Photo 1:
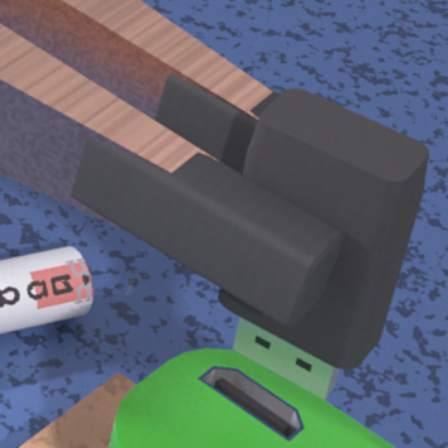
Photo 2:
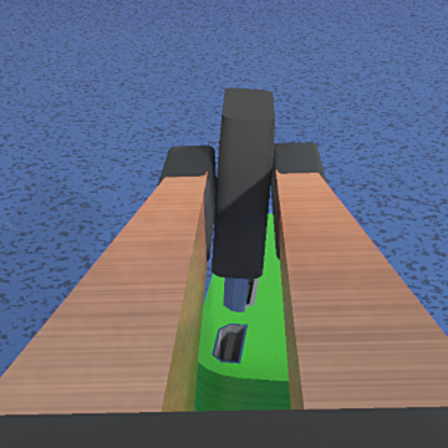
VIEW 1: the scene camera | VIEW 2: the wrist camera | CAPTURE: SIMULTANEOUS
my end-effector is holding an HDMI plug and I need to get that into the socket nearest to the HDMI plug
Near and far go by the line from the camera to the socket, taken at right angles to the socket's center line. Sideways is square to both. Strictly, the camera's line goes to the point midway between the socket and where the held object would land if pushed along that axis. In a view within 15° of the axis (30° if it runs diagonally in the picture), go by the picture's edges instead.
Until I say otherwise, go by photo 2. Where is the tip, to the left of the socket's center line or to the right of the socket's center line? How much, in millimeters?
Right, 0.9 mm
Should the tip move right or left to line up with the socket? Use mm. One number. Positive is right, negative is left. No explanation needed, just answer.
-0.9
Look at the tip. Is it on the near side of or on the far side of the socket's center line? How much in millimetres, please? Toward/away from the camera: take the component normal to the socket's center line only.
Far side, 3.0 mm
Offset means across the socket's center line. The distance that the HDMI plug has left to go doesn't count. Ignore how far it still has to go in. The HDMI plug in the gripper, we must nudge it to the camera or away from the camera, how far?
To the camera, 3.0 mm.
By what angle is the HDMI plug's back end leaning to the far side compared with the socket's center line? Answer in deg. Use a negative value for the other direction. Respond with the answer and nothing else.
-2
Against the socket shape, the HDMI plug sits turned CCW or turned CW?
CCW
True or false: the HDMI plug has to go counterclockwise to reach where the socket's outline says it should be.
False.
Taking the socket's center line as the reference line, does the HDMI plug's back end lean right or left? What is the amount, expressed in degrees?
Right, 3 degrees
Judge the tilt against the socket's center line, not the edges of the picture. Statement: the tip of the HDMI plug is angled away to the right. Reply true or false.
false
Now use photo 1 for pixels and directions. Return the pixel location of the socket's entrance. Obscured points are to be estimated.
[254, 399]
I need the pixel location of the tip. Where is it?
[285, 366]
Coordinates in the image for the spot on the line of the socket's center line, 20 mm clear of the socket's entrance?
[286, 295]
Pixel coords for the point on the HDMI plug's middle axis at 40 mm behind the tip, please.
[342, 138]
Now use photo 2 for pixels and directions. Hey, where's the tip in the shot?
[234, 295]
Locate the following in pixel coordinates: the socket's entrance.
[229, 342]
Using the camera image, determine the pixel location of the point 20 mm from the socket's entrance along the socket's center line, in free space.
[230, 254]
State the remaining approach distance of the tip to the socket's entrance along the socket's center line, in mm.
9.4 mm
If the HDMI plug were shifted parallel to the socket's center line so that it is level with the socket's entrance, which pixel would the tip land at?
[234, 334]
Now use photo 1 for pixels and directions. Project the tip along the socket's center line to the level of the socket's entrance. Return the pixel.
[270, 413]
